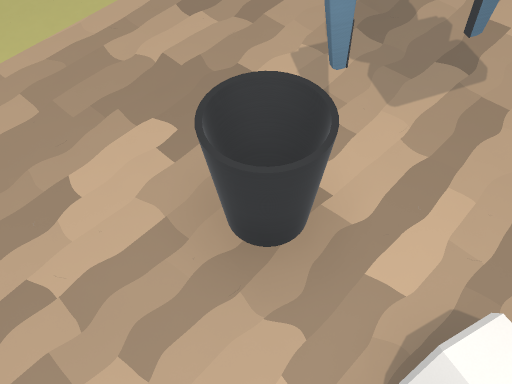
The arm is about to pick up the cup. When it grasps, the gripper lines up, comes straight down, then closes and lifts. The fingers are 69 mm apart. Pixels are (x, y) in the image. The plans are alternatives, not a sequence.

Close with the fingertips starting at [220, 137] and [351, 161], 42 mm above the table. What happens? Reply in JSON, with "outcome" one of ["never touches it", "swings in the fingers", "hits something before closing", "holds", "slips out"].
{"outcome": "hits something before closing"}

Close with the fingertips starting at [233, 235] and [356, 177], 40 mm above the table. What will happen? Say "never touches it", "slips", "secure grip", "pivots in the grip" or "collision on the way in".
slips
